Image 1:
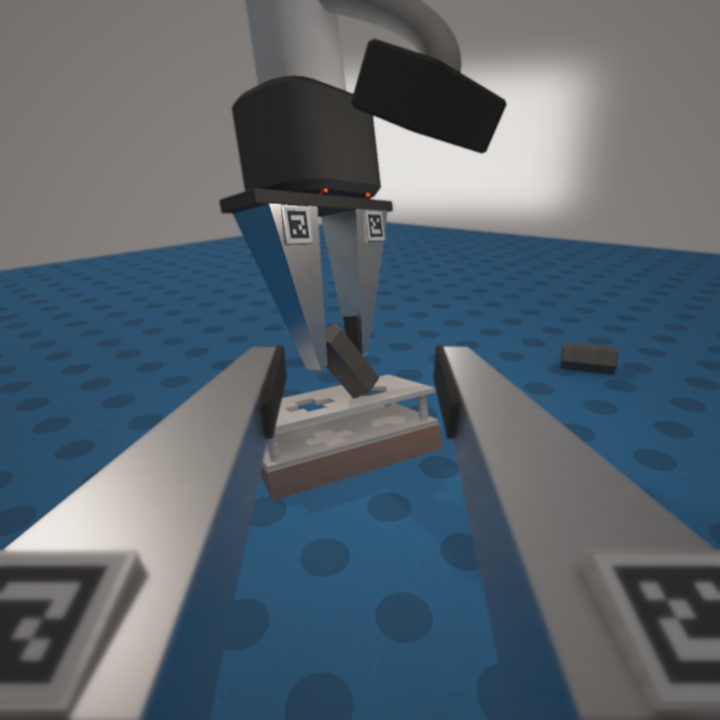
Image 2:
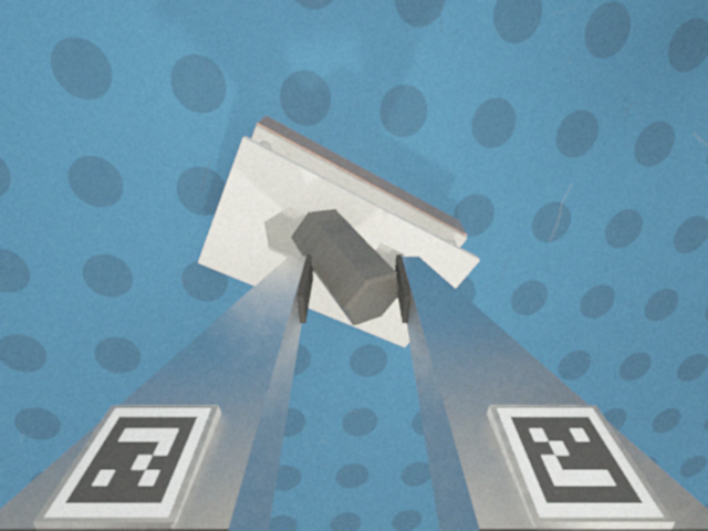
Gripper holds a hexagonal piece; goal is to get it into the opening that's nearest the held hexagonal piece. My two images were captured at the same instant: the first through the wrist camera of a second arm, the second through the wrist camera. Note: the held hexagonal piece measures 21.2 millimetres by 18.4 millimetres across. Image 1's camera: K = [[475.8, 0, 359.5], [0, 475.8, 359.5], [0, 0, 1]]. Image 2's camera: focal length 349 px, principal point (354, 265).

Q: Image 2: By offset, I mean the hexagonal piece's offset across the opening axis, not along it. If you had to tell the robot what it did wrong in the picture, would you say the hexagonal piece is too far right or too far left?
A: I'd say it's too far right.
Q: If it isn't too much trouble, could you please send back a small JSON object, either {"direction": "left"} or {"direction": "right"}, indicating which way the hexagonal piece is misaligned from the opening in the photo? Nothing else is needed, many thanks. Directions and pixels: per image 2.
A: {"direction": "right"}
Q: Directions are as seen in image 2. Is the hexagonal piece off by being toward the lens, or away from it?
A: Toward the lens, 7.4 mm.
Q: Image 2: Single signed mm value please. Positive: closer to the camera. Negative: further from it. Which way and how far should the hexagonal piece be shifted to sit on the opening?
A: -7.4
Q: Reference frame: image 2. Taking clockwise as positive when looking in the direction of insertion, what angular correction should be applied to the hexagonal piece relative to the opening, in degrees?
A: 18°
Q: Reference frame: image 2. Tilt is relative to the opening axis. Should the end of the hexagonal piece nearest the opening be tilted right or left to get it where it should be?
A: right
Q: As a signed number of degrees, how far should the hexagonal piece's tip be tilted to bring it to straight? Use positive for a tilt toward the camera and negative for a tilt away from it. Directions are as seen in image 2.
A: -2°
